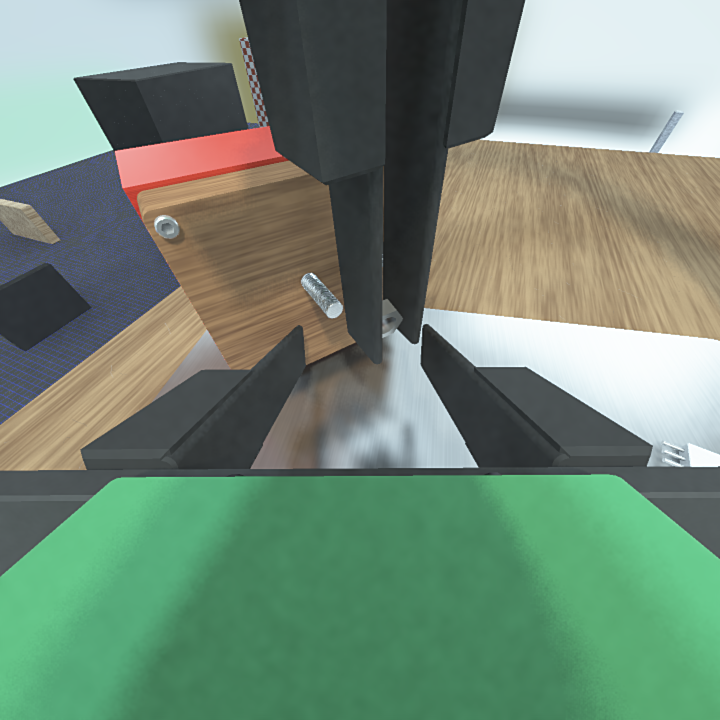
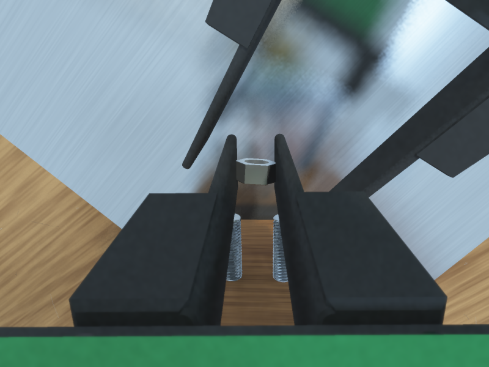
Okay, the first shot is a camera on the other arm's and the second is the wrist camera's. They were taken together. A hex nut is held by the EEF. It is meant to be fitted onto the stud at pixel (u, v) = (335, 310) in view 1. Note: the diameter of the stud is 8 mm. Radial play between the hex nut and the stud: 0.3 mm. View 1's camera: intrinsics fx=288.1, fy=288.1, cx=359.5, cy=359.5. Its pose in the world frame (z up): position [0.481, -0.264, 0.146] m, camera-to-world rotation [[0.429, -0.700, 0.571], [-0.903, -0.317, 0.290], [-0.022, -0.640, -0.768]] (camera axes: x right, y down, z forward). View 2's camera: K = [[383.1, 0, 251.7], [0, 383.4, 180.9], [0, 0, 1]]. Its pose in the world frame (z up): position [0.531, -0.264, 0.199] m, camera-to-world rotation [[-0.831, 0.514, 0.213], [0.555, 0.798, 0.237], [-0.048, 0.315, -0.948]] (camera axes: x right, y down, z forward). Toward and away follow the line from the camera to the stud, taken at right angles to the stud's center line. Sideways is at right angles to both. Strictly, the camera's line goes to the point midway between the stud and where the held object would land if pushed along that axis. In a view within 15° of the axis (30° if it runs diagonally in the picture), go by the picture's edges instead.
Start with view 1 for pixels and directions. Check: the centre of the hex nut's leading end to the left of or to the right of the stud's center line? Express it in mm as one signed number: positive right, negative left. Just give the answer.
11.5
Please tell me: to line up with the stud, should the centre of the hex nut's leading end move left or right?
Left
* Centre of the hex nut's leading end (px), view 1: (377, 313)
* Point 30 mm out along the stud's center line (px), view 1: (374, 357)
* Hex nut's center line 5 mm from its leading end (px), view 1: (384, 322)
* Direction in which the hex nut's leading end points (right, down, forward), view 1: [-0.47, -0.73, 0.49]
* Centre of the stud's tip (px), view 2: (283, 217)
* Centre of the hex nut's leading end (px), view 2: (255, 180)
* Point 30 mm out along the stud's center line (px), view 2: (284, 138)
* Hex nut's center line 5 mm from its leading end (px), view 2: (256, 166)
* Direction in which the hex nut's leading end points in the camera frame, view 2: [-0.06, 0.97, 0.22]
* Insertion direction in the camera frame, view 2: [0.01, 0.95, 0.31]
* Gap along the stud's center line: 16.2 mm
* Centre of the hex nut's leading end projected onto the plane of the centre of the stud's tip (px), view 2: (255, 223)
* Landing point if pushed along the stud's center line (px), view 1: (355, 292)
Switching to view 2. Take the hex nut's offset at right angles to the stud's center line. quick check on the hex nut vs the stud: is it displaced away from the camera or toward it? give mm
toward the camera, 5.3 mm
